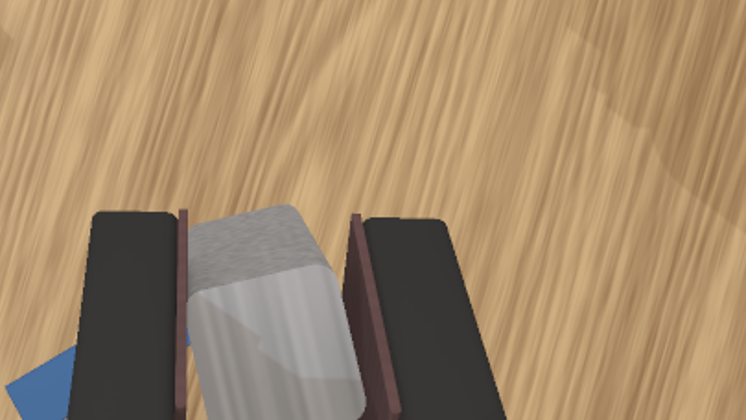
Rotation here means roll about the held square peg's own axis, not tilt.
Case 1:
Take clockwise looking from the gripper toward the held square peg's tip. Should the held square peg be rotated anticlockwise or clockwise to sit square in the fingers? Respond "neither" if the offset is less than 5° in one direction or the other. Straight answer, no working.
Clockwise
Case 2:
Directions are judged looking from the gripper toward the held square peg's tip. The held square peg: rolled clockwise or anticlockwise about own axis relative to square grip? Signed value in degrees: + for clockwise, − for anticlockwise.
-14
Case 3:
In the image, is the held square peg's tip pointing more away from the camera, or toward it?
Away
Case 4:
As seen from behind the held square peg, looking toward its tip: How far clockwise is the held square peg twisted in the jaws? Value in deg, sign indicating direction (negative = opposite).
-14
